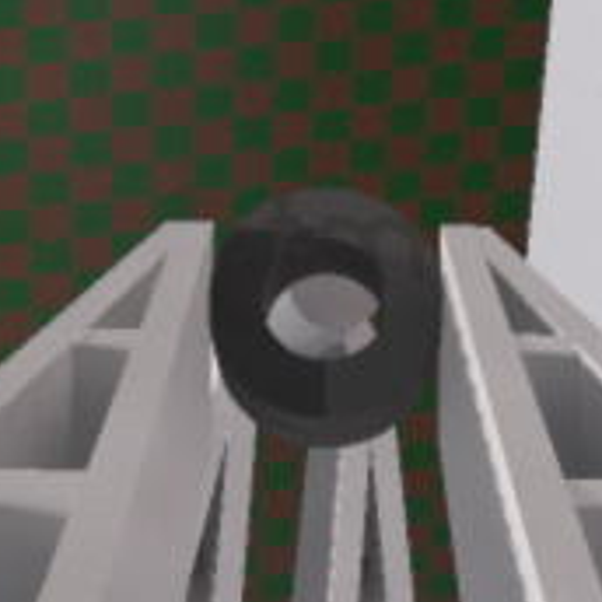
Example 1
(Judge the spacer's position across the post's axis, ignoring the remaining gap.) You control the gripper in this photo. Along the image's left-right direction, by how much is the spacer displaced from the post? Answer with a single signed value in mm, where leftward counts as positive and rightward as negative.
+3.6 mm

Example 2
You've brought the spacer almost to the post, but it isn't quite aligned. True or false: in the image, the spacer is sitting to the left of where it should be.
True

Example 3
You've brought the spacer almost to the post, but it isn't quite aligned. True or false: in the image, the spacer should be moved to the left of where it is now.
False

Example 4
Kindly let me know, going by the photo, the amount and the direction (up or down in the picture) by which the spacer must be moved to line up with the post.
Up, 7.0 mm

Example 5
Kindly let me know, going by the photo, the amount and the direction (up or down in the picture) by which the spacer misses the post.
Down, 7.0 mm

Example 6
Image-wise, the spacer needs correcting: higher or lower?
Higher

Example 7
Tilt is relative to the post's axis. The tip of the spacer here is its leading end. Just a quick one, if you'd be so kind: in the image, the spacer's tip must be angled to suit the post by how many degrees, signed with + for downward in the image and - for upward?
-14°

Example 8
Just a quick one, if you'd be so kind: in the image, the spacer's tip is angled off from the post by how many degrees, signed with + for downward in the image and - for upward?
+14°

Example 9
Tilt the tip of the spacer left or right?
Left

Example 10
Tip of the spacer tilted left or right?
Right
